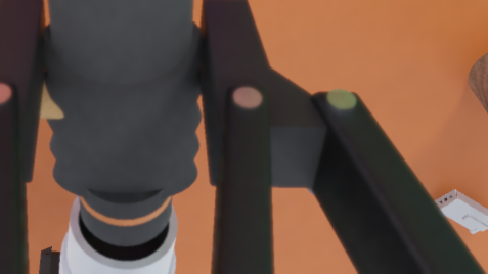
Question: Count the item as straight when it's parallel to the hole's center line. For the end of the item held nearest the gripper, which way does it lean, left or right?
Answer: left
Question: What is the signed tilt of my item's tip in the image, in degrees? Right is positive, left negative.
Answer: 5.9°
